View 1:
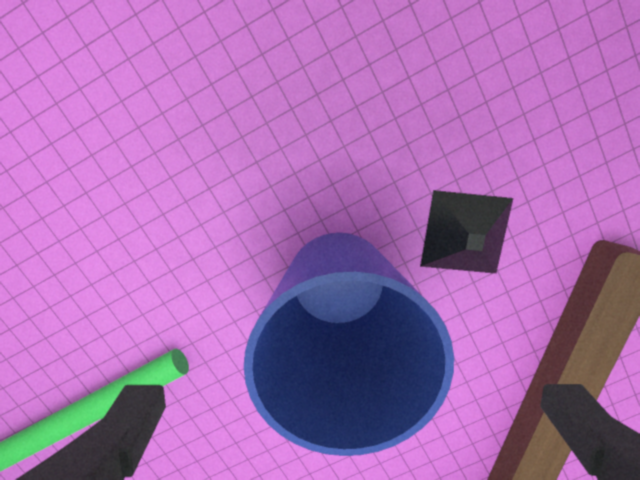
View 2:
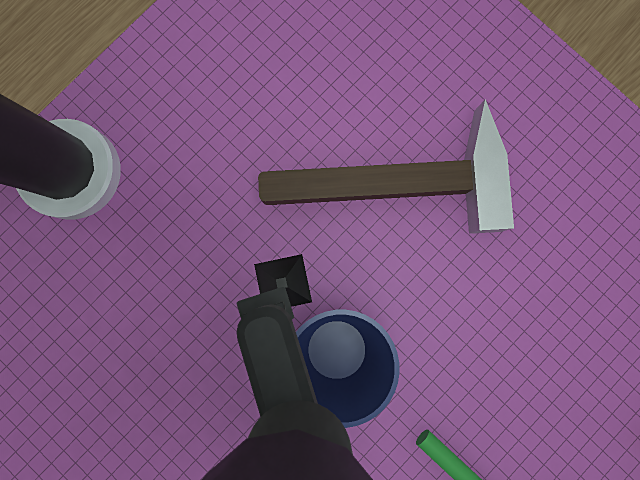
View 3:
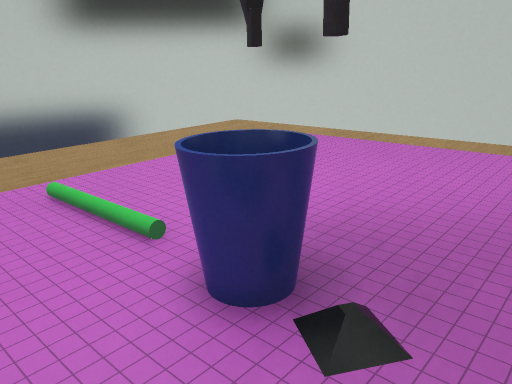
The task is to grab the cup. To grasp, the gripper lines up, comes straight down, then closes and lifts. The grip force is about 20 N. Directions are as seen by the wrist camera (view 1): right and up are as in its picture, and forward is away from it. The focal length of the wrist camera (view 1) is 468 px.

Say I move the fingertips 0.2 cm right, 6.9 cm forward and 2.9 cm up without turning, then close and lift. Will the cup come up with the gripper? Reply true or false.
false

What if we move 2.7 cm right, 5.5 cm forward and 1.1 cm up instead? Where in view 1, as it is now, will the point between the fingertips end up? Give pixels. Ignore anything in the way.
(413, 319)

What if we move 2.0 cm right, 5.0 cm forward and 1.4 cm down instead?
(398, 389)

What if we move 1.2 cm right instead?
(397, 395)

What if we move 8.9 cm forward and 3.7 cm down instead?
(339, 412)
